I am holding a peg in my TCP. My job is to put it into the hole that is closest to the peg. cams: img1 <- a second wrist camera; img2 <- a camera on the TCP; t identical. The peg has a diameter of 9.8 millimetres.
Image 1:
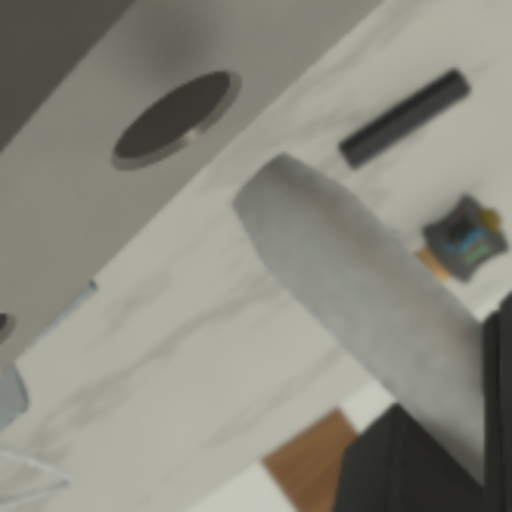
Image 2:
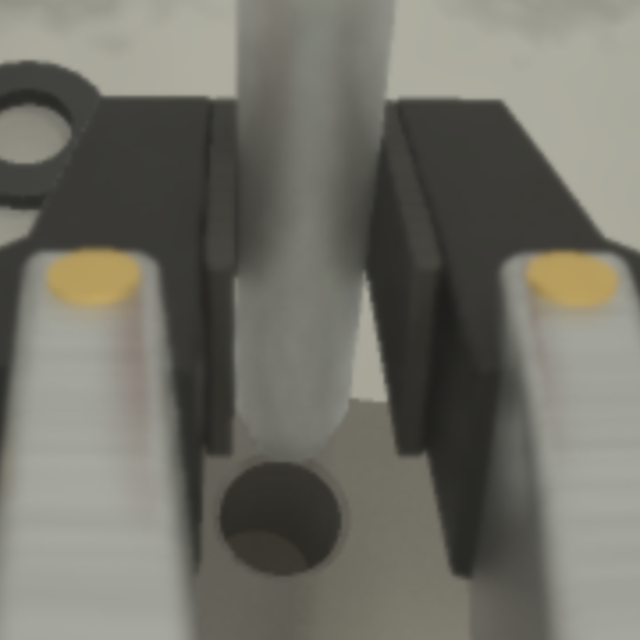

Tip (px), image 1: (259, 179)
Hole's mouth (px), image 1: (177, 121)
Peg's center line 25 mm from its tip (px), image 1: (464, 387)
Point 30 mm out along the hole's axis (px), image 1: (386, 418)
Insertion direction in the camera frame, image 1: [-0.59, -0.81, 0.02]
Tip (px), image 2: (289, 432)
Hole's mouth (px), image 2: (281, 515)
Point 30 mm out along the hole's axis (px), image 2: (333, 370)
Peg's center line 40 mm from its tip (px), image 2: (310, 96)
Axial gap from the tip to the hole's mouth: 7.0 mm
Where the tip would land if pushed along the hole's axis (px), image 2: (280, 462)
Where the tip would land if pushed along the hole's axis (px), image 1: (215, 116)
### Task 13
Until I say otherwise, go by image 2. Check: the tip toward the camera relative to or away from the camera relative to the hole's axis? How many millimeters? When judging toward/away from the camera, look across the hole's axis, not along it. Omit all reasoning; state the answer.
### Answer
Away, 5.1 mm
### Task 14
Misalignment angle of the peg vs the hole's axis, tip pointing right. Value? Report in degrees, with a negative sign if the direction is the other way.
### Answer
8
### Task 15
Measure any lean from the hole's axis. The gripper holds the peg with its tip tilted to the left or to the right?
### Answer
The tip is tilted to the right.
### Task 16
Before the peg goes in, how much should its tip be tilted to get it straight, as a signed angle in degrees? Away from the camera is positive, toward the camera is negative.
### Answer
+7°
